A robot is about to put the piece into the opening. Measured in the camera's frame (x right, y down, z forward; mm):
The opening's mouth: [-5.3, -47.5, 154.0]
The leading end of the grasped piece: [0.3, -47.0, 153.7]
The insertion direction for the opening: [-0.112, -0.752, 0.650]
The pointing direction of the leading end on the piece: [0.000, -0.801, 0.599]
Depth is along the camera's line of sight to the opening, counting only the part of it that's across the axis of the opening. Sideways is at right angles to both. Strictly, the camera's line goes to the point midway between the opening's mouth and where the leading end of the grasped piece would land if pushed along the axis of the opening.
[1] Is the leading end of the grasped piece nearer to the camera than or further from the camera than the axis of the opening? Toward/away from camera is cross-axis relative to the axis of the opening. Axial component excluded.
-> further

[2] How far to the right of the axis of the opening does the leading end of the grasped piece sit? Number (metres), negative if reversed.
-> 0.0054

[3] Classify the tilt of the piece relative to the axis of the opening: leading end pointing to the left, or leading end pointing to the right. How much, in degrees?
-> 7° right

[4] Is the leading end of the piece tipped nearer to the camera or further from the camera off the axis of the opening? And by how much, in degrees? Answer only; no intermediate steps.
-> 3° nearer
